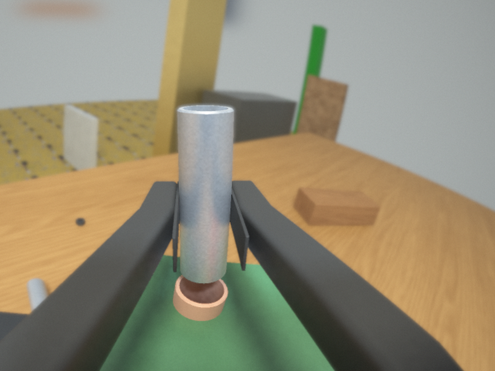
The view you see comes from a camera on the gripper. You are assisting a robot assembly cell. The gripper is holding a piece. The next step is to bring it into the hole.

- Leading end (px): (203, 268)
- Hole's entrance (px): (201, 287)
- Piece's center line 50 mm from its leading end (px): (205, 128)
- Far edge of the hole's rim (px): (205, 273)
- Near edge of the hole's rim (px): (198, 303)
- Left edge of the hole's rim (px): (179, 282)
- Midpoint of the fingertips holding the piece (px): (203, 194)
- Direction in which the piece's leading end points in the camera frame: [0.03, 0.95, 0.32]
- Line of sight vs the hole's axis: 47°
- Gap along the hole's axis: 9.3 mm
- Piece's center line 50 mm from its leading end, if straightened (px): (231, 132)
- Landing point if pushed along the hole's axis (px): (198, 286)
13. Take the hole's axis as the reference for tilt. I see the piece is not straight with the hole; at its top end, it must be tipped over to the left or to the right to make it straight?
It must be tipped to the right.
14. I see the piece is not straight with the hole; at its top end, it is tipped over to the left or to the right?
It is tipped to the left.
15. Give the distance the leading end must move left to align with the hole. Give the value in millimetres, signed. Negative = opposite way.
-1.2
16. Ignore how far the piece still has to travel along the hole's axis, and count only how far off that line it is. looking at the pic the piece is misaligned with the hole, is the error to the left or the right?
to the left
